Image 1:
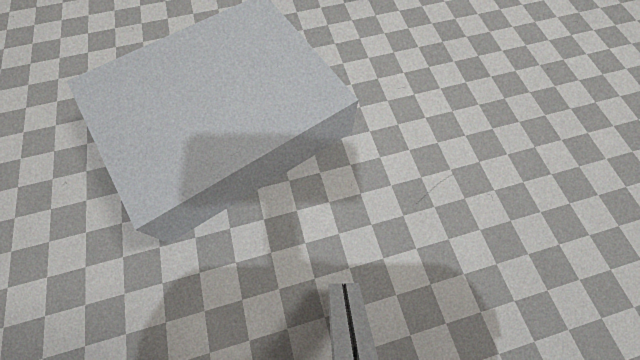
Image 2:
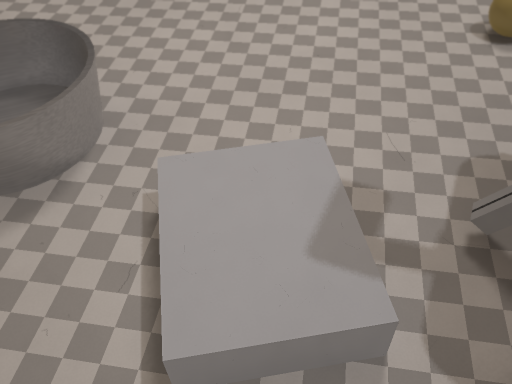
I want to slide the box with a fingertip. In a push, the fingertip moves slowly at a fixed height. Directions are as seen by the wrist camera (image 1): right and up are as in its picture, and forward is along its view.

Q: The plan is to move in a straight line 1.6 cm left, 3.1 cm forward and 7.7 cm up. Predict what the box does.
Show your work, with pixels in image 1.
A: The push goes from [343, 295] to [305, 112].
In image 1, it goes mostly up.
The center of mass is at [220, 108]. Projected to the push's height, it's at [222, 113].
The push's line passes right of the center of mass.
Pushing up, right of the center of mass, turns it counterclockwise.
Answer: It slides, and turns counterclockwise by about 20° (seen from above).

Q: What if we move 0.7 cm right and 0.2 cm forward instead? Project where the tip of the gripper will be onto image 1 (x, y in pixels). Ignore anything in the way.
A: [362, 293]

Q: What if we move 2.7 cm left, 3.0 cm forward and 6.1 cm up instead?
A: [281, 144]

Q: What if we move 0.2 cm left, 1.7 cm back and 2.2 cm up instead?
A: [340, 248]
